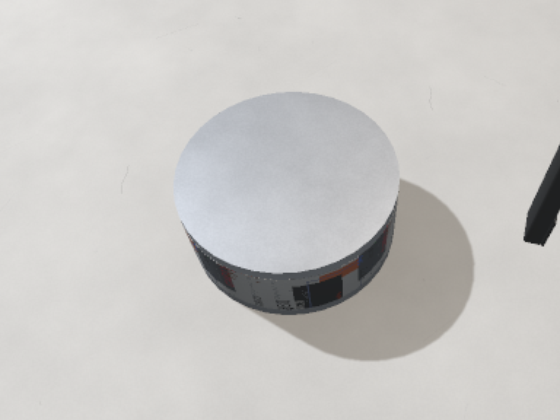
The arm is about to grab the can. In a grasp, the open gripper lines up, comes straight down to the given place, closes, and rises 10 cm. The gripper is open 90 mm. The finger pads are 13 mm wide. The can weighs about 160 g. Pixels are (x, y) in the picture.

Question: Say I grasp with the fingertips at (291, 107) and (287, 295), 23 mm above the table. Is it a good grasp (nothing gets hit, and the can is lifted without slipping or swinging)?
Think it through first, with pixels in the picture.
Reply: Way in: clear.
The fingers overlap it by 12 mm from their tips.
Width at the pads: 84 mm
Once gripped, the pads press on it head-on.
Weight: about 160 g
Center of mass: (291, 200), 2 mm horizontally from the middle of where it's gripped
The pads can hold that.
Answer: Yes
